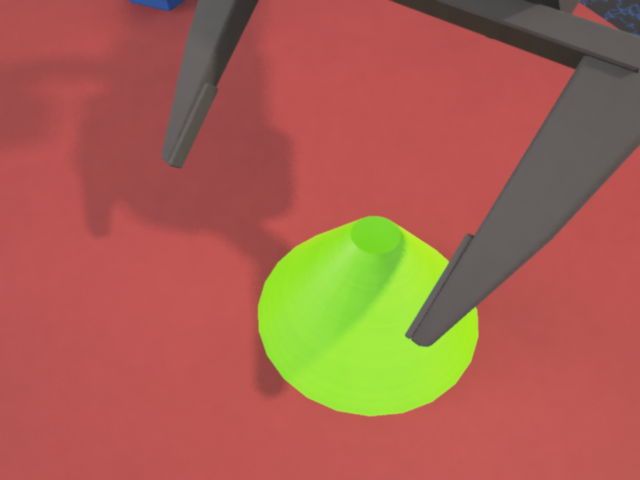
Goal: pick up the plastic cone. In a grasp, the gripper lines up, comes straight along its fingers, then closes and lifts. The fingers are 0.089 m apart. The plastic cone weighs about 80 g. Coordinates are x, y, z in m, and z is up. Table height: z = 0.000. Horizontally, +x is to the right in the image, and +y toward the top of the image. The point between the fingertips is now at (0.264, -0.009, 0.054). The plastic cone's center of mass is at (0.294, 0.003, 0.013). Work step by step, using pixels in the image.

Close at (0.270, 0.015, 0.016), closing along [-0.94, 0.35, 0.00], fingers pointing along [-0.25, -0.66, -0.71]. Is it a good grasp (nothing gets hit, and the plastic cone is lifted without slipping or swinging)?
Open fingertips: (196, 226) and (422, 291)
Their height above the table: 0.016 m
Way in: a finger hits the plastic cone at (433, 258).
Answer: No
